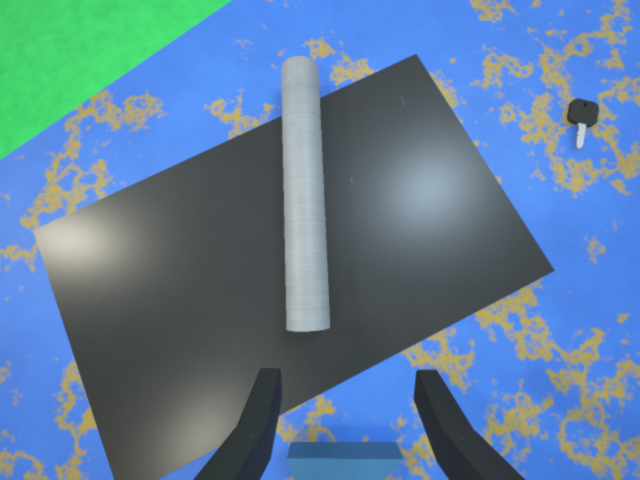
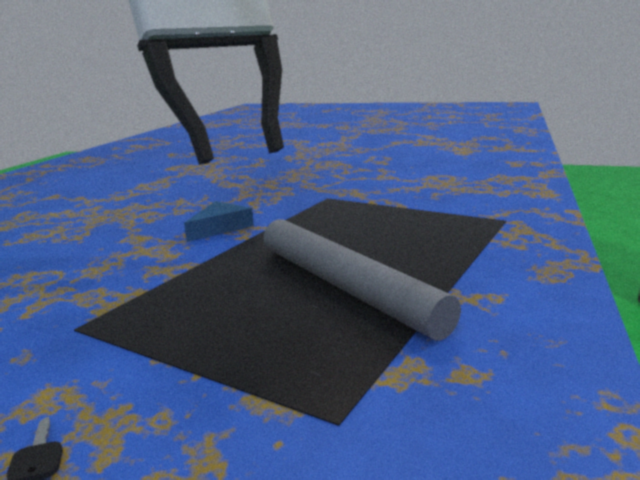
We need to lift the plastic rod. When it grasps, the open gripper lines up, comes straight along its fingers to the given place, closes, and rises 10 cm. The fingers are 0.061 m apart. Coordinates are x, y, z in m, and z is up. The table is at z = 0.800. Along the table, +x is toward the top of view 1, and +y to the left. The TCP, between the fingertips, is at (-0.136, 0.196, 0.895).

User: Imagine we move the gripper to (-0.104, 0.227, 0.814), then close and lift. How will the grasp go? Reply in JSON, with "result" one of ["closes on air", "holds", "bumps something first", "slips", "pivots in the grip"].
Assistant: {"result": "holds"}

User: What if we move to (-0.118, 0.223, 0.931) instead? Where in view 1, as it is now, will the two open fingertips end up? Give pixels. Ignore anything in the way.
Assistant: (190, 361) and (363, 362)

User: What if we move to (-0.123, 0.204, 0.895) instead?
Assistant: (265, 354) and (395, 355)

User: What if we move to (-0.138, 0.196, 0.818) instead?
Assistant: (297, 352) and (382, 353)

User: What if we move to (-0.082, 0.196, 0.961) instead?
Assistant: (249, 247) and (476, 247)
